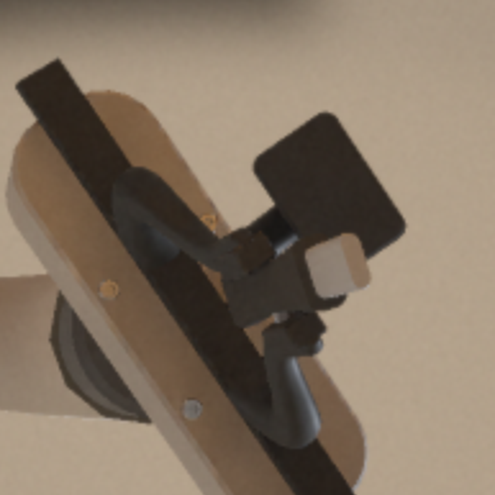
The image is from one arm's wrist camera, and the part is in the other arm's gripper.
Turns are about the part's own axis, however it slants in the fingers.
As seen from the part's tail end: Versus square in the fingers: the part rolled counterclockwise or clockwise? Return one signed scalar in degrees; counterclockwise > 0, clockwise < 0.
+16.5

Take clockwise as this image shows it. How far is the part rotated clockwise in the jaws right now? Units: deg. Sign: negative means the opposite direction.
+16.5

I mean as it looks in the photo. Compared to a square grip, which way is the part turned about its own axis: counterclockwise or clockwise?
Clockwise
